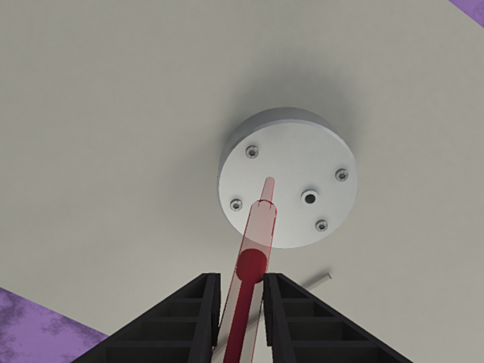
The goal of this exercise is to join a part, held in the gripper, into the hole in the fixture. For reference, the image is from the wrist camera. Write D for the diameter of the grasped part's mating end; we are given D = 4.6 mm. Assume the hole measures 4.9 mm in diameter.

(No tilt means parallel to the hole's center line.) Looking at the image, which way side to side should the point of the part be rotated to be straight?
Left
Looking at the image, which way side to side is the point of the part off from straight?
Right
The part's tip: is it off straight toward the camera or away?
Toward, by 3.7°.
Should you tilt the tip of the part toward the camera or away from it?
away
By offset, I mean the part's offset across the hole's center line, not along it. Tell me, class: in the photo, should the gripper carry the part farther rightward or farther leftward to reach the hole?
It should carry it farther rightward.
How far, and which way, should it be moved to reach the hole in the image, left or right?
14.3 mm right
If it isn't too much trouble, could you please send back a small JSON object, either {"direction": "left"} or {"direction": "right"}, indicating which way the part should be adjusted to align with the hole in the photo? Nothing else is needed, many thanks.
{"direction": "right"}
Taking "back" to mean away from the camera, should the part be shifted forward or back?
back
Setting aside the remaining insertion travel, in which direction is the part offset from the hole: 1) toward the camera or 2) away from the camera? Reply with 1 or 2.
1
